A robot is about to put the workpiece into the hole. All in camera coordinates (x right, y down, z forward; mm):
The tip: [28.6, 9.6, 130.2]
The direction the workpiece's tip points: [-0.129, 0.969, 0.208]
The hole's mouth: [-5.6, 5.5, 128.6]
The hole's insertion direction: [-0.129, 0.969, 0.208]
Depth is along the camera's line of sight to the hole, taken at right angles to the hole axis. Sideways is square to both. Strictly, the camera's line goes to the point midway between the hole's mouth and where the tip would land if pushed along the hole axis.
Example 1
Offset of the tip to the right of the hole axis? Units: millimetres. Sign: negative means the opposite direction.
34.2
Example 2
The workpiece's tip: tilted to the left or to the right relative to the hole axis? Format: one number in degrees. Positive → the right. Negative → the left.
0
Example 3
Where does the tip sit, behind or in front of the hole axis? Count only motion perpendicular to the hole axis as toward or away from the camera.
Behind
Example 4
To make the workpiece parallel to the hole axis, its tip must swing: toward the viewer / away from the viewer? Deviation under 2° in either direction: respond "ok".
ok
